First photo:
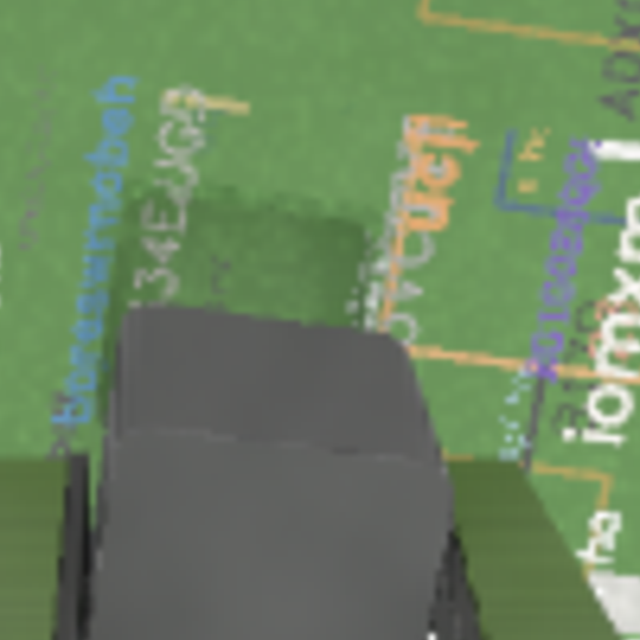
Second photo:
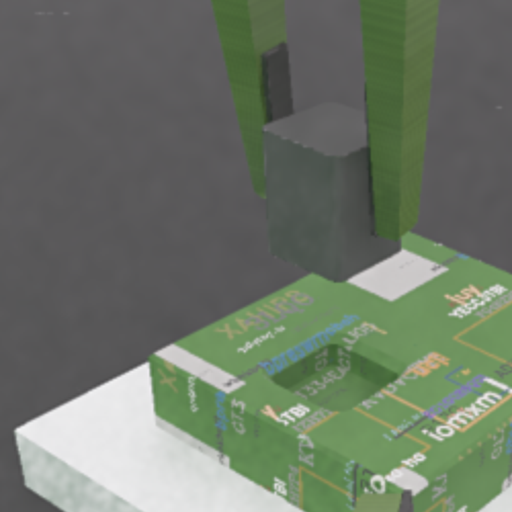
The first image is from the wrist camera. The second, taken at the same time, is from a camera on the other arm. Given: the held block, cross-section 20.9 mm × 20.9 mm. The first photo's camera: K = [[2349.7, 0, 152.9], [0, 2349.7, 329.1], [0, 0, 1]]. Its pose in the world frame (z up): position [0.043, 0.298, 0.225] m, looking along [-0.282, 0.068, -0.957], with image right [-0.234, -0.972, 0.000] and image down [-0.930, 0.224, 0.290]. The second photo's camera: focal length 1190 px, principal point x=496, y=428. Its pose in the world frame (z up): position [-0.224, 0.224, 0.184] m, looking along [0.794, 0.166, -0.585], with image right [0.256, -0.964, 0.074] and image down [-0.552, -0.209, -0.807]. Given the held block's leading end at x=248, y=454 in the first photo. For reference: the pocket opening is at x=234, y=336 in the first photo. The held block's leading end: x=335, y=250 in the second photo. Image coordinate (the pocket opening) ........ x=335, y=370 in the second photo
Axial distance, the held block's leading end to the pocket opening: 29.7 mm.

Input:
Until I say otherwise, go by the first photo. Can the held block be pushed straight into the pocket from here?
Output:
Yes. It's lined up and straight, so slide it straight in.

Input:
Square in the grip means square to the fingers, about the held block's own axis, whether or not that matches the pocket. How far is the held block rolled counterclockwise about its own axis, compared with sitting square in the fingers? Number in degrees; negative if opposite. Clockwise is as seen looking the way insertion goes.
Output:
-8
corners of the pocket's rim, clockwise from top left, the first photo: x=123, y=195, x=382, y=230, x=341, y=472, x=90, y=440
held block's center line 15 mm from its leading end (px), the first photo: x=255, y=532
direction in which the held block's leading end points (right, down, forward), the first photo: [0.00, -0.29, 0.96]
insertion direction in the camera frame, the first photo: [0.00, -0.29, 0.96]
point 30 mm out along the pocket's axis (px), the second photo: x=334, y=249
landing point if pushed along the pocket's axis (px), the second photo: x=336, y=369
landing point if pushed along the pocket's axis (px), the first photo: x=234, y=334
